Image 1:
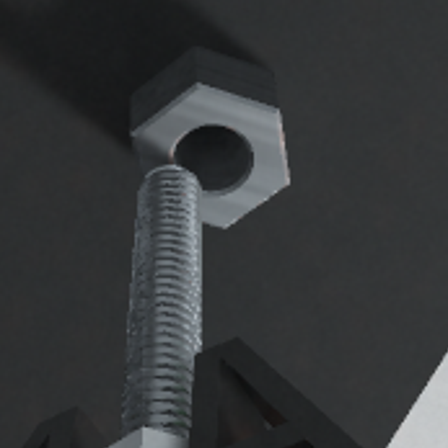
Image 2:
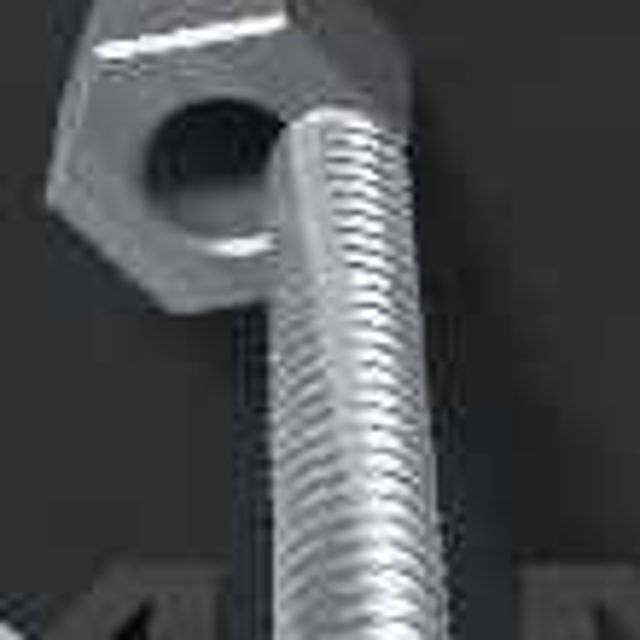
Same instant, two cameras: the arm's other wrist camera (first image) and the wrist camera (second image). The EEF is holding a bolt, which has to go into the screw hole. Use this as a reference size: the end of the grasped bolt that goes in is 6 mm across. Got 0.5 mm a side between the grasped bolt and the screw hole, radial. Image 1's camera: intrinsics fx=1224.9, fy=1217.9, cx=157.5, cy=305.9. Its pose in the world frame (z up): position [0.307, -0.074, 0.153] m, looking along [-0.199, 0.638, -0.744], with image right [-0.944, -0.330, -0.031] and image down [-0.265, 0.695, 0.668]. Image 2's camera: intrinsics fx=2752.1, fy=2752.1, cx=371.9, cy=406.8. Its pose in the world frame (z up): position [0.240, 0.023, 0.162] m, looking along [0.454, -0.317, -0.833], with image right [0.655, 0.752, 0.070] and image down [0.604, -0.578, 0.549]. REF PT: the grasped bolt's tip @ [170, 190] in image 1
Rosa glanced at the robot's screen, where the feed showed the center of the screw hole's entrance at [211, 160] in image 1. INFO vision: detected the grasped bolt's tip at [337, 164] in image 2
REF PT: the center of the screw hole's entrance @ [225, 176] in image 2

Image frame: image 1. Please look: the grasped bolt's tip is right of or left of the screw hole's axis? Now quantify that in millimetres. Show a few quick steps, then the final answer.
Tip at [170, 190], screw hole at [211, 160]
Gap along the axis ≈ 0.2 mm
Pushed straight in, it lands at [170, 188]
Its miss has a component of 41.9 px left
Scale that way ≈ 10.75 px/mm
Offset = 41.9 / 10.75 = 3.9 mm
=> 3.9 mm left
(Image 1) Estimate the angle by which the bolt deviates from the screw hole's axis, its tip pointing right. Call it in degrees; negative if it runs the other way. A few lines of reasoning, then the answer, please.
Tip at [170, 190]
30 mm back along its center line: [161, 406]
If it were straight, that would be at [173, 401]
The difference has a component of 13.0 px left
At about 13.47 px/mm, that's 13.0 / 13.47 = 1.0 mm
Its tail end leans asin(1.0 / 30) = 2° that way, so its tip points right
=> 2
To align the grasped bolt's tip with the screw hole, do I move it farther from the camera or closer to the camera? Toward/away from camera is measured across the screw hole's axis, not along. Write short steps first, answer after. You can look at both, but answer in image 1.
Image 1: tip at [170, 190], screw hole at [211, 160]
Image 2: tip at [337, 164], screw hole at [225, 176]
Let g be the gap along the axis, d the offset away from image 1's camera, and s the offset to the right in image 1
s ≈ -3.9 mm
In image 1 it looks 2.4 mm out along the axis: 0.5 g + 0.86 d + 0.03 s = 2.4
In image 2 it looks -0.9 mm out along the axis: 0.53 g - 0.79 d - 0.3 s = -0.9
Solving: g = 0.2 mm, d = 2.8 mm
=> Closer
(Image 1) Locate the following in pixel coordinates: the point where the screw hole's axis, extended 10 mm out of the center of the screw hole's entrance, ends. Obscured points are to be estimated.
[215, 219]
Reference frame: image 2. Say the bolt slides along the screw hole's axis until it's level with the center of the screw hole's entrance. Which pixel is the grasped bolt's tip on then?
[338, 161]
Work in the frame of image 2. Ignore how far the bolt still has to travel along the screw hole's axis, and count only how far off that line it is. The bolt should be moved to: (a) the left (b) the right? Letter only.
a
